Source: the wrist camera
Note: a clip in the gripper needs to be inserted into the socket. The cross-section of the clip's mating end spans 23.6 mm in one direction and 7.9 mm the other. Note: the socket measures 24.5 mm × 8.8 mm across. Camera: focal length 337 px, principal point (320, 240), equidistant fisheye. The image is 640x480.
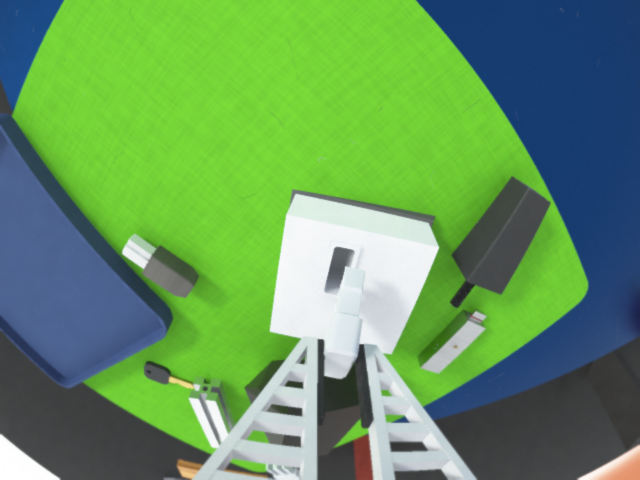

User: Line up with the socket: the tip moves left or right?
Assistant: left

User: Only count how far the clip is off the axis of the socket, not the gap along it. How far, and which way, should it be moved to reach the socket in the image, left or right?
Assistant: 5.2 mm left

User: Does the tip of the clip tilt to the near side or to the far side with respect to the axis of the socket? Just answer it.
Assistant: near side

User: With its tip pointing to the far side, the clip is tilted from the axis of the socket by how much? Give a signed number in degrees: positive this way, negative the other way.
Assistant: -20

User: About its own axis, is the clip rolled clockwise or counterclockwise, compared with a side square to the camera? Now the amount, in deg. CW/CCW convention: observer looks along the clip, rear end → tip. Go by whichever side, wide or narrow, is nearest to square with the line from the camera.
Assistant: clockwise, 5°

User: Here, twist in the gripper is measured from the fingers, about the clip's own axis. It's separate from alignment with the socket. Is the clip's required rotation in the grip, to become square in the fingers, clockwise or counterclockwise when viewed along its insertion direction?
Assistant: Clockwise

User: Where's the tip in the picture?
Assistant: (350, 283)

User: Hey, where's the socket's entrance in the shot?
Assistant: (338, 272)

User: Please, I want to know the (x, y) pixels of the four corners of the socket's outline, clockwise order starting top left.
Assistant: (334, 245), (355, 250), (342, 296), (323, 292)

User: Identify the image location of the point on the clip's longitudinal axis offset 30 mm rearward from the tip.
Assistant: (338, 350)

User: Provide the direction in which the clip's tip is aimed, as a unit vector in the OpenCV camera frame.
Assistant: [0.19, -0.74, 0.65]

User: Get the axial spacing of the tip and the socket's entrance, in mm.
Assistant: 6.6 mm

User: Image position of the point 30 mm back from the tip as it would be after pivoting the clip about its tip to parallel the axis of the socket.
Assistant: (349, 335)

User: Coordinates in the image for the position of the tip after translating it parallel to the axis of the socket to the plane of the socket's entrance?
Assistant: (351, 274)
